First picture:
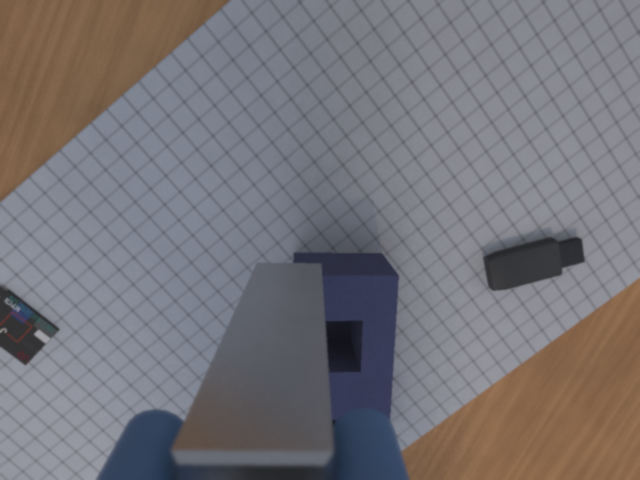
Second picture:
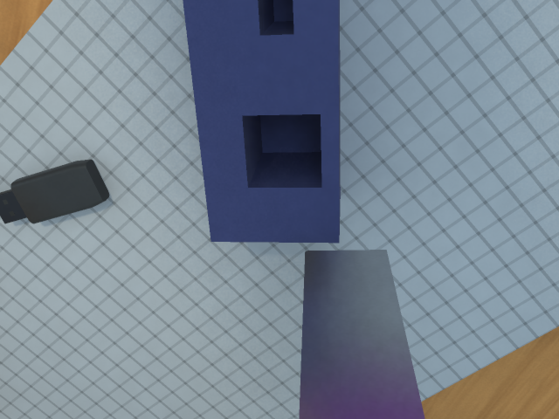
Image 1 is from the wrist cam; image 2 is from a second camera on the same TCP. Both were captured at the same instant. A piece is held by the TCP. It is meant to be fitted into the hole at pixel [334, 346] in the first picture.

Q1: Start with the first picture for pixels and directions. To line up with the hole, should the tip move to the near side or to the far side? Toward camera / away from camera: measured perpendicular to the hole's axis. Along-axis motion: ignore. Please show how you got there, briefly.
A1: The first picture: tip at [289, 292], hole at [334, 346]
The second picture: tip at [345, 281], hole at [282, 152]
Let g be the gap along the axis, d the offset away from the first picture's camera, and s the offset to the right in the first picture
s ≈ -14.3 mm
In the first picture it looks -21.1 mm out along the axis: 0.44 g + 0.89 d + 0.07 s = -21.1
In the second picture it looks 29.3 mm out along the axis: 0.34 g - 0.84 d + 0.43 s = 29.3
Solving: g = 21.8 mm, d = -33.4 mm
Final answer: far side
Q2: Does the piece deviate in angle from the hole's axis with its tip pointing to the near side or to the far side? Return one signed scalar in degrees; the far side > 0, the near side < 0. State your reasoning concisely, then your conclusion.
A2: If it were straight, the piece would be seen about 19° from end-on
It's seen about 18° from end-on
Its rear end leans 19 - 18 = 1° to the near side, so its tip points to the far side
Final answer: +1
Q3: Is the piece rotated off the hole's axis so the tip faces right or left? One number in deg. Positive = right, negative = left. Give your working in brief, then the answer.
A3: Tip at [289, 292]
50 mm back along its center line: [279, 356]
If it were straight, that would be at [289, 360]
The difference has a component of 9.4 px left
At about 4.08 px/mm, that's 9.4 / 4.08 = 2.3 mm
Its rear end leans asin(2.3 / 50) = 3° that way, so its tip points right
Final answer: +3
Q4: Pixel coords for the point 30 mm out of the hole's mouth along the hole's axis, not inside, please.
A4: [342, 385]
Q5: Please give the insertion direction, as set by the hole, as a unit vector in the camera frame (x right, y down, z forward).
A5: [-0.06, -0.23, 0.97]
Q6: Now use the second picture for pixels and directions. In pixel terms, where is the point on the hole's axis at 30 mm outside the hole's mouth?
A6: [270, 192]
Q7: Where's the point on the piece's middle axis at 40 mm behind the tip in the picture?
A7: [354, 385]
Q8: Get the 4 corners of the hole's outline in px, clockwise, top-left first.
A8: [242, 115], [320, 114], [321, 187], [247, 187]
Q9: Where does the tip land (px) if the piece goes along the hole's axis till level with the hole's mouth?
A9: [345, 244]
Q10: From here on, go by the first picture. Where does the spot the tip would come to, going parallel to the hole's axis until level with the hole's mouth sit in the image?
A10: [289, 274]
